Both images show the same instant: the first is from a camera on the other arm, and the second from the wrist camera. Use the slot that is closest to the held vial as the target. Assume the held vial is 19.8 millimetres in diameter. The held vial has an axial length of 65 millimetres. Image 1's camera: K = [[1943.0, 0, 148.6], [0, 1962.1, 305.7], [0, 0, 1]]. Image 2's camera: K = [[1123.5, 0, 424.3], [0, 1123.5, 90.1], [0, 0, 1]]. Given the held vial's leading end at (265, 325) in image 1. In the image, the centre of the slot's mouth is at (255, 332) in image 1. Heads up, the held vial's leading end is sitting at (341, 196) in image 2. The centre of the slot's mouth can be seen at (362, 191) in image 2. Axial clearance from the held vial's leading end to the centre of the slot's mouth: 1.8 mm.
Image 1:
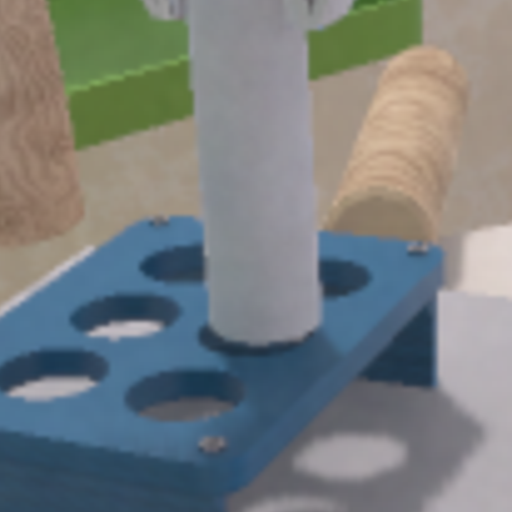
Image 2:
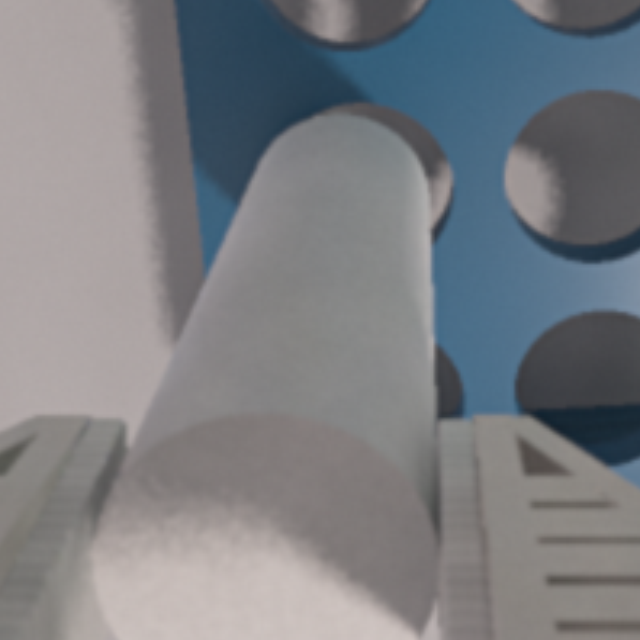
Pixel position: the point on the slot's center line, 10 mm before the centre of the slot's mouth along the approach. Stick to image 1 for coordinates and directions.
(251, 280)

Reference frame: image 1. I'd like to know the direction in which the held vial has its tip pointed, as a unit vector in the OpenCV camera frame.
[0.08, 0.92, 0.38]

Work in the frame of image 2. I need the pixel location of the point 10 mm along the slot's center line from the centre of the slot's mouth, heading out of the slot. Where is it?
(358, 222)

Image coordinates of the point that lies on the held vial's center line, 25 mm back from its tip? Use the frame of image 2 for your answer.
(323, 286)

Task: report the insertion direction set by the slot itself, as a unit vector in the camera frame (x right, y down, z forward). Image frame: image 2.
[-0.01, -0.24, 0.97]

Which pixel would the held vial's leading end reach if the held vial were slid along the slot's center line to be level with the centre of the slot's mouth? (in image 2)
(342, 191)

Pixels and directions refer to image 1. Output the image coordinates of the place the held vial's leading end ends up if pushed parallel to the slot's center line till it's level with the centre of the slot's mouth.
(266, 334)
